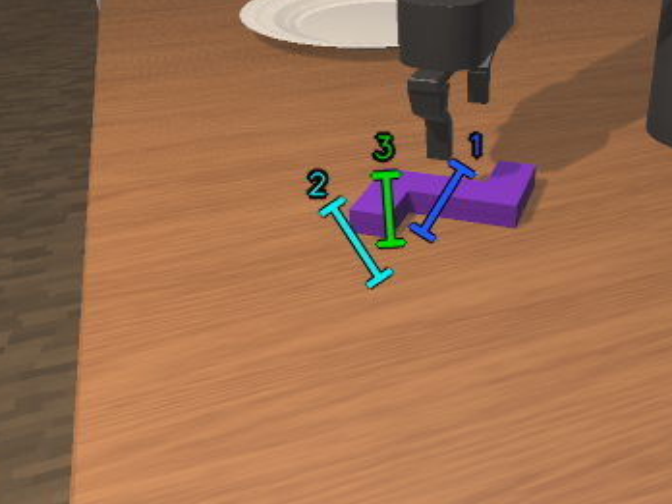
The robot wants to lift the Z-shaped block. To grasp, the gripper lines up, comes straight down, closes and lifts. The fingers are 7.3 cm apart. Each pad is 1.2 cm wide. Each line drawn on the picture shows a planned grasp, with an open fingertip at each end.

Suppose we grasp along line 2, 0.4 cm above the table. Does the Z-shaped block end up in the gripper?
No
